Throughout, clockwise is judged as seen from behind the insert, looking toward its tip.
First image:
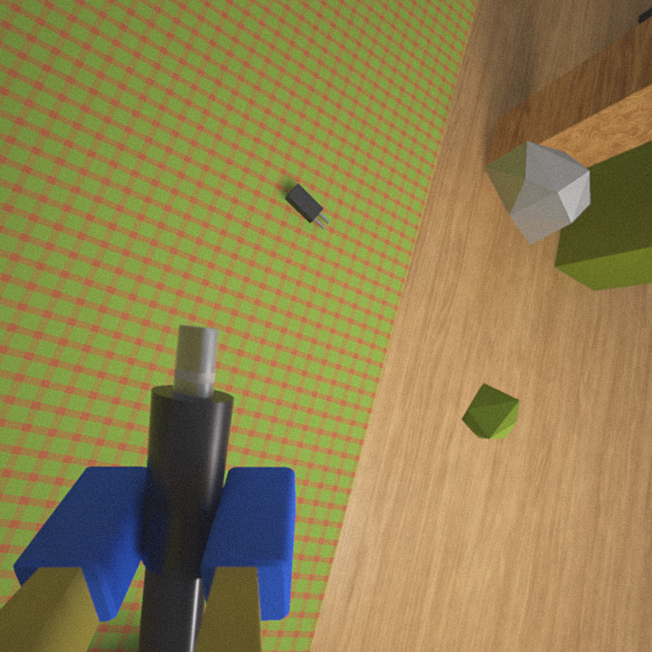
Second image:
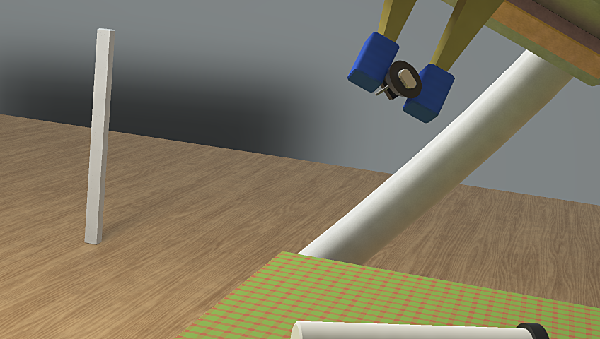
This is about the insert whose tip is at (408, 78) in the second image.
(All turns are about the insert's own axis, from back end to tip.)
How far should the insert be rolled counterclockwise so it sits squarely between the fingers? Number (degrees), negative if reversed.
-28
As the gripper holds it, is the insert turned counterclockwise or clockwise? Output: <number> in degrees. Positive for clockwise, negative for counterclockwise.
-28
